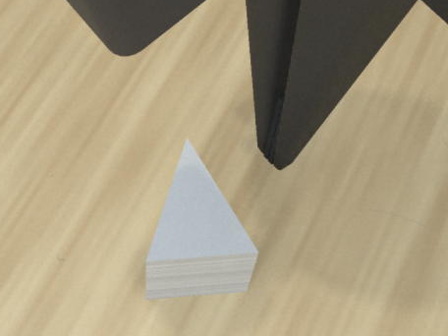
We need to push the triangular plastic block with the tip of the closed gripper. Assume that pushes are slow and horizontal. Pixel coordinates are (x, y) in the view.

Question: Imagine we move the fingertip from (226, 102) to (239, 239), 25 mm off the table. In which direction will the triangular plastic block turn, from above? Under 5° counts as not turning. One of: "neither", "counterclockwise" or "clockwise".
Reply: clockwise
